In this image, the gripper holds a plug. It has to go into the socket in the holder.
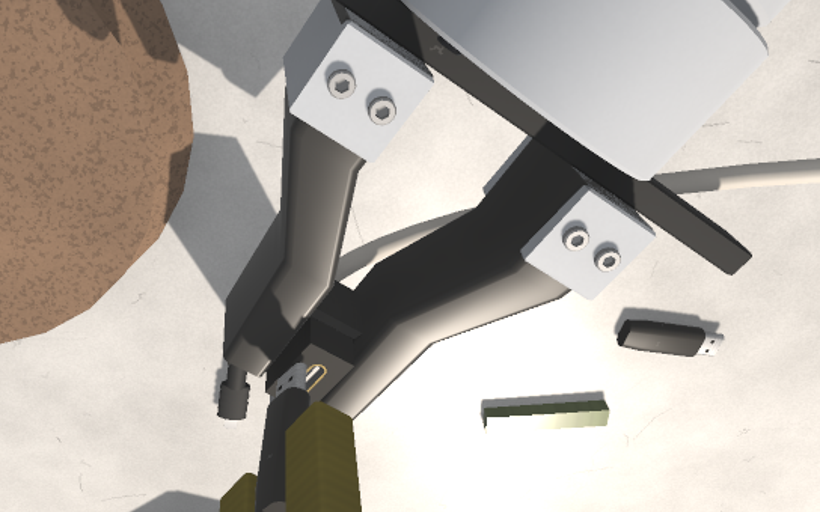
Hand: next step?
Tilt the plug's back end 4.0 degrees to the right and 6.4 degrees nearer to the camera, pivoting on its tip. Move the plug 3.3 mm to the right and 2.3 mm further from the camera. Then guide it straight in.

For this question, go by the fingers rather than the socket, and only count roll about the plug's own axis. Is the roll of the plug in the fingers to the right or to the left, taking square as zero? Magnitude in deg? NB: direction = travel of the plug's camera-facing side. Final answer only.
0.0 degrees

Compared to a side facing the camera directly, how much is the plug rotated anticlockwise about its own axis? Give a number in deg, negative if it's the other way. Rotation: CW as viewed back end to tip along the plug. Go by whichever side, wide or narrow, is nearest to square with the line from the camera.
-30.3
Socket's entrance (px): x=308, y=379
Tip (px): x=292, y=373
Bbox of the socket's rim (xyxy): [293, 365, 324, 393]
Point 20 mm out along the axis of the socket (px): x=308, y=458
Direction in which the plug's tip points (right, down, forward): [0.10, -0.68, 0.72]
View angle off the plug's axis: 50.2 degrees

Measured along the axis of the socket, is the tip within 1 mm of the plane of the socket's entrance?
Yes
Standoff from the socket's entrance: 0.7 mm
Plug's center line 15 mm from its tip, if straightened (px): x=290, y=430
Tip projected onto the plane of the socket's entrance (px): x=292, y=370
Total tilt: 7.5 degrees
